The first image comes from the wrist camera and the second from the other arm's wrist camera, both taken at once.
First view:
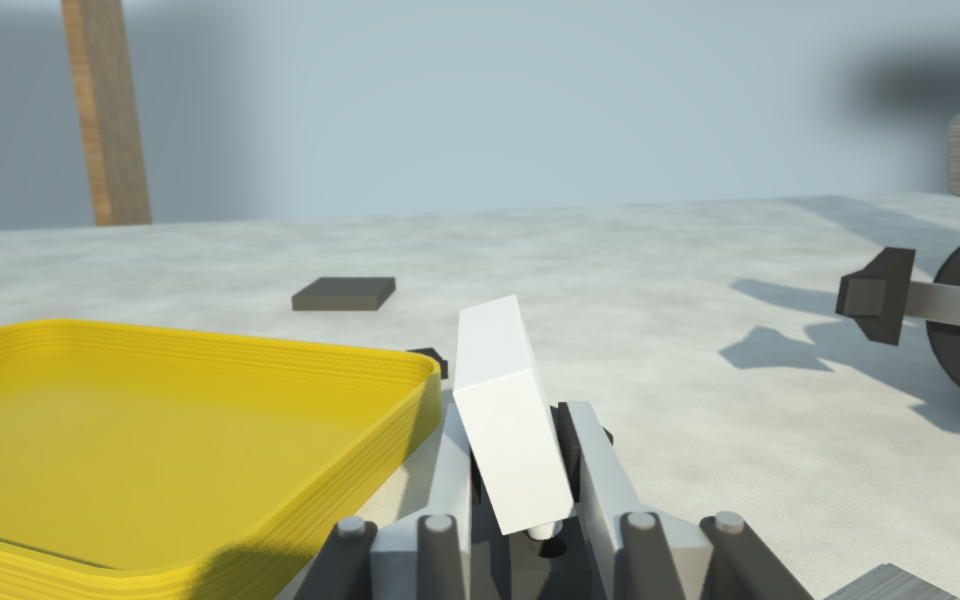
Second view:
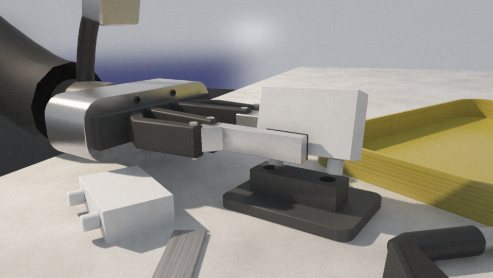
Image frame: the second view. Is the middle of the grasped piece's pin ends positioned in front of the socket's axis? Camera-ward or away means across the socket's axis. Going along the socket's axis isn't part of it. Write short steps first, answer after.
The second view: bottom at (303, 169), socket at (297, 173)
The first view: bottom at (538, 487), socket at (540, 504)
Let g be the gap along the axis, d the offset away from the second view's camera, and s the offset to the right in the second view
s ≈ 3.2 mm
In the second view it looks 2.1 mm out along the axis: 0.94 g + 0.35 d = 2.1
In the first view it looks -0.5 mm across the axis (right is positive): -0.84 d - 0.54 s = -0.5
Solving: g = 2.8 mm, d = -1.5 mm
So: Yes
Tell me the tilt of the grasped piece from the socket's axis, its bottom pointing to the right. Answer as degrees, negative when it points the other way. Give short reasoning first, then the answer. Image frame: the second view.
Bottom at (303, 169)
30 mm back along its center line: (310, 115)
If it were straight, that would be at (304, 116)
The difference has a component of 5.4 px to the right
At about 1.86 px/mm, that's 5.4 / 1.86 = 2.9 mm
Its top leans asin(2.9 / 30) = 6° that way, so its bottom points to the left
So: -6
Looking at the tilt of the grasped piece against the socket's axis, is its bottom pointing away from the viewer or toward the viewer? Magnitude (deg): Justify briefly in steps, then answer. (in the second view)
If it were straight, the grasped piece would be seen about 70° from end-on
It's seen about 86° from end-on
Its top leans 86 - 70 = 16° away from the viewer, so its bottom points toward the viewer
So: Toward, 16°
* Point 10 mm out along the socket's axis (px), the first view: (540, 469)
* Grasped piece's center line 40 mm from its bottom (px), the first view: (493, 350)
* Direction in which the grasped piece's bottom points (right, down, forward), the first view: [0.30, 0.92, 0.26]
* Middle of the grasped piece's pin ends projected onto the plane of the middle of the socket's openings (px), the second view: (303, 174)
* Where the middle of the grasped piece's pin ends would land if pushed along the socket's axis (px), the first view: (538, 497)
